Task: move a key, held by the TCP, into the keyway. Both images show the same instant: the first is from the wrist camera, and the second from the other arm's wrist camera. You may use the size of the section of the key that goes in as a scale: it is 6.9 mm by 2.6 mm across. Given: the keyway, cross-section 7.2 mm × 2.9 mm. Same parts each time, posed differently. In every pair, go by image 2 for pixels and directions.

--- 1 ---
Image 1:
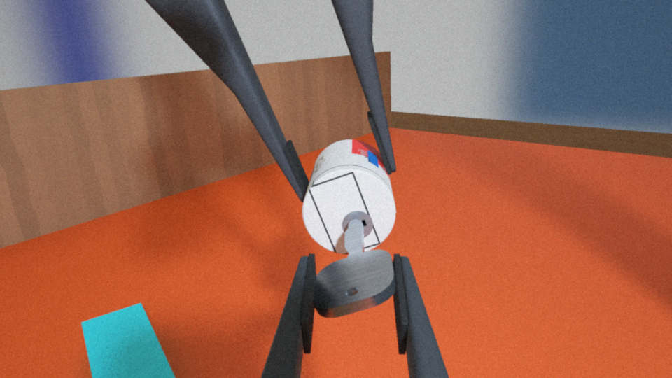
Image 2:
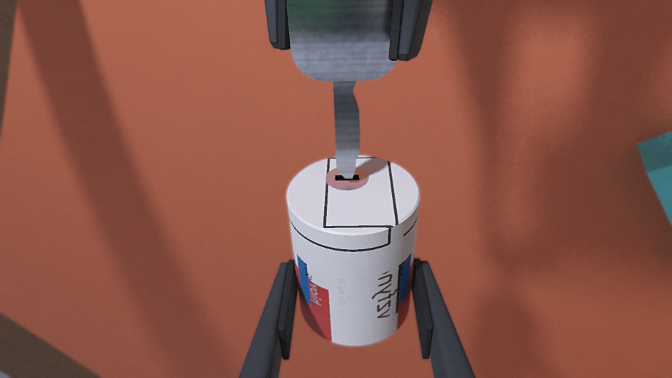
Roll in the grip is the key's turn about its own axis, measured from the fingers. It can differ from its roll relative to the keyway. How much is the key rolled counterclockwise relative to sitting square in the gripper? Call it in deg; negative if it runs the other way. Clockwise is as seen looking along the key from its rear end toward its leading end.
20
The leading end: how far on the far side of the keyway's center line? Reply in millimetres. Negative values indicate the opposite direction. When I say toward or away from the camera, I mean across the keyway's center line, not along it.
-2.7
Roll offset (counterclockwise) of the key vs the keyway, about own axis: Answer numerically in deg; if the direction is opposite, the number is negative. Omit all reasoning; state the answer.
0
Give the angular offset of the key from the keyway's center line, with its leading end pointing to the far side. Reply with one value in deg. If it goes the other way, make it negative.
-1
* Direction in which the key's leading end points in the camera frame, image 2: [0.03, 0.82, 0.57]
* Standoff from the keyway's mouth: 2.5 mm

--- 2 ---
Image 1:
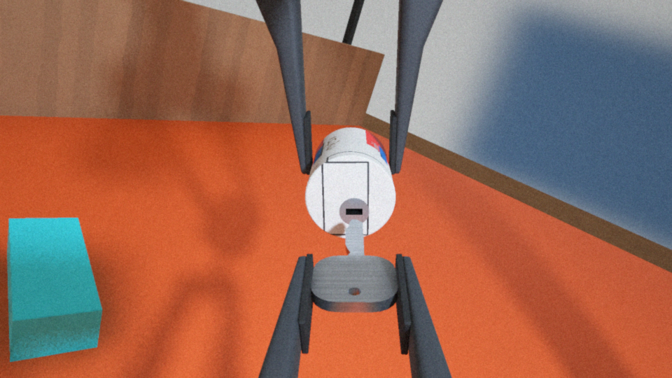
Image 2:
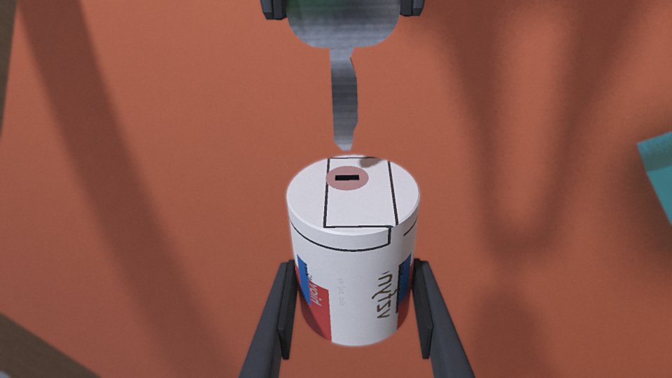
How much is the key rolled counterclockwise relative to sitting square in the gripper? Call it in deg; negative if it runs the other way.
0
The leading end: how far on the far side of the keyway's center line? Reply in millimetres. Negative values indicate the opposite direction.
0.0
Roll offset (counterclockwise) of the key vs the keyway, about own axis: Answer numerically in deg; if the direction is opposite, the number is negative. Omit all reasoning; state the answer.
0
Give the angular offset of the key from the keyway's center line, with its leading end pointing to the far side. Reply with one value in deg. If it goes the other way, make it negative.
0
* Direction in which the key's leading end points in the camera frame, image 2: [0.03, 0.81, 0.59]
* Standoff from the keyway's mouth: 10.3 mm

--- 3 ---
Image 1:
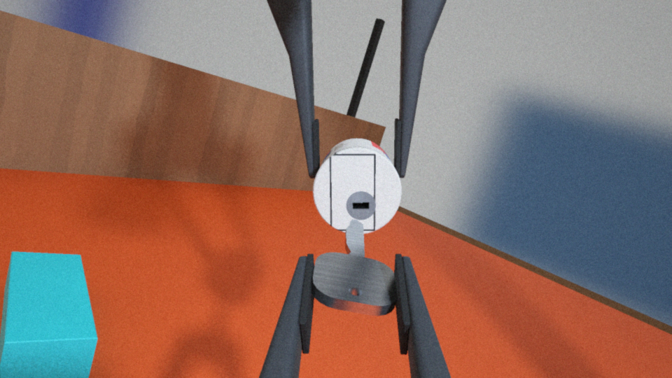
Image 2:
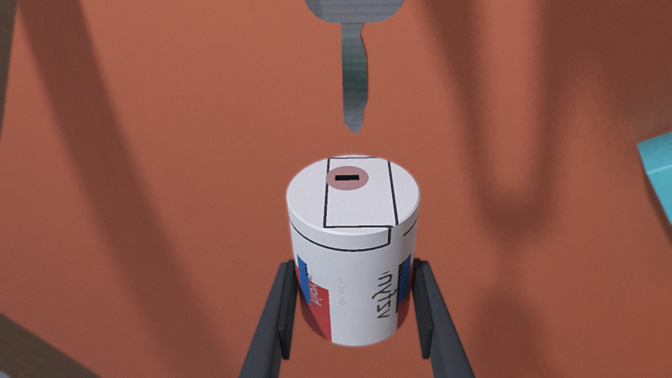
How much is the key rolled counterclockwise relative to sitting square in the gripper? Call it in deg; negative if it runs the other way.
-12
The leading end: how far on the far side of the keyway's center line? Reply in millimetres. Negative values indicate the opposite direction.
3.7
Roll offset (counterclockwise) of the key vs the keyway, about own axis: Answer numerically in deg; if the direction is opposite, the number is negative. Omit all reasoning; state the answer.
-12
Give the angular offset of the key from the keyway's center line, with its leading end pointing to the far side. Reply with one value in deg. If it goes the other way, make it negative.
-10
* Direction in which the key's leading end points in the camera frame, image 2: [0.03, 0.90, 0.44]
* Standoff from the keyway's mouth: 13.7 mm

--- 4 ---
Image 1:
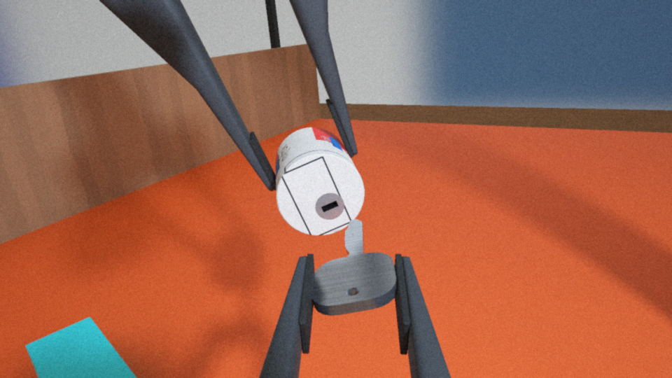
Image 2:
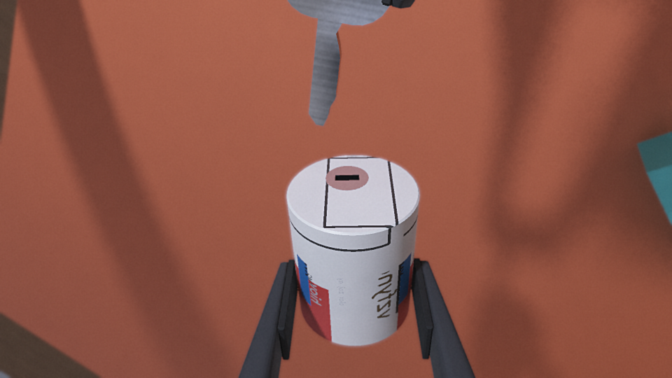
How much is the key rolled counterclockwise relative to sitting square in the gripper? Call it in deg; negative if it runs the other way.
12
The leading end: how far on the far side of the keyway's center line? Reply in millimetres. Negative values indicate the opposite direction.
3.5
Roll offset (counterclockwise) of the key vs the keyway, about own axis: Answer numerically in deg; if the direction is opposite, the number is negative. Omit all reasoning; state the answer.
-9
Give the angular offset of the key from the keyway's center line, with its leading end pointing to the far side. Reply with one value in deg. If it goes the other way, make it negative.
4
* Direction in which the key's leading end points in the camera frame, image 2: [-0.13, 0.76, 0.63]
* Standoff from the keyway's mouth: 16.7 mm

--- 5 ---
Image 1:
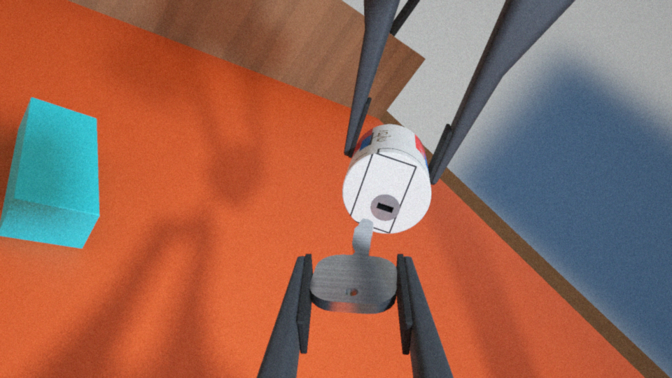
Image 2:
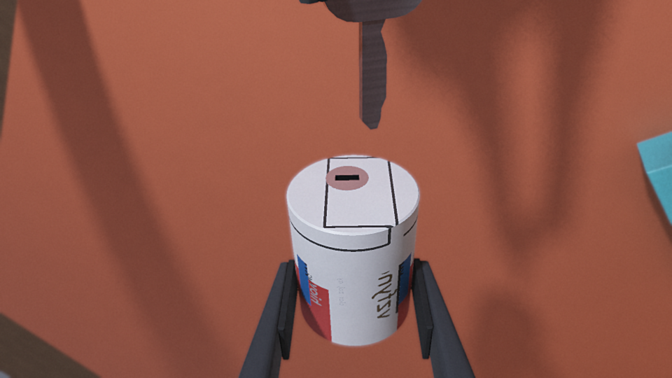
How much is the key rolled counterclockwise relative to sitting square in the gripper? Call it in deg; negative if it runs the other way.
0
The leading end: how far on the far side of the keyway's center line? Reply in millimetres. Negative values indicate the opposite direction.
1.5
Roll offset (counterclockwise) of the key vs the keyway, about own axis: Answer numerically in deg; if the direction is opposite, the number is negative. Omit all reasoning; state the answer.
18
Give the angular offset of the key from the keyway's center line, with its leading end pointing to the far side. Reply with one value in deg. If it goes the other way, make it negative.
0
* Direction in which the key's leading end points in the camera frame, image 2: [0.03, 0.81, 0.59]
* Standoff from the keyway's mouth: 16.1 mm

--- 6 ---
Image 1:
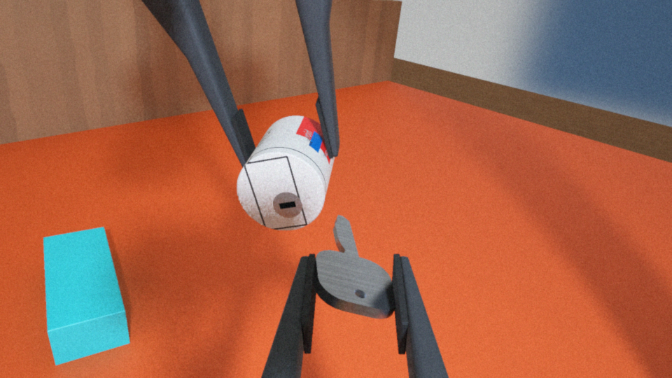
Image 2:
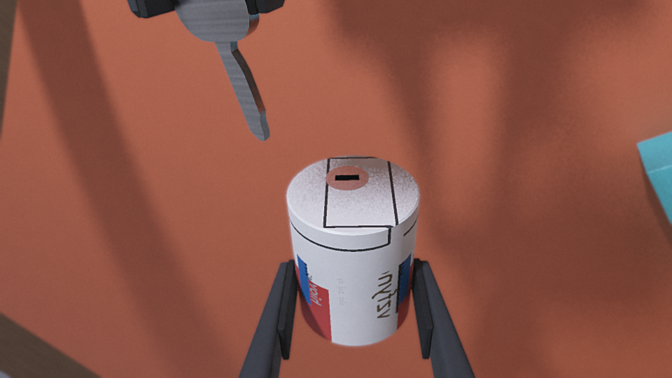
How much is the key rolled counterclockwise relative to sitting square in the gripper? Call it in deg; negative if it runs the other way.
-22
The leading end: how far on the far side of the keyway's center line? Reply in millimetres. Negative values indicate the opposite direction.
5.6
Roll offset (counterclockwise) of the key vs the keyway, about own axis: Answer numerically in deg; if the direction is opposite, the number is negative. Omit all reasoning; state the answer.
-33
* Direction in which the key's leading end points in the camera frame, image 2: [0.23, 0.78, 0.58]
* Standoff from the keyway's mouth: 12.3 mm
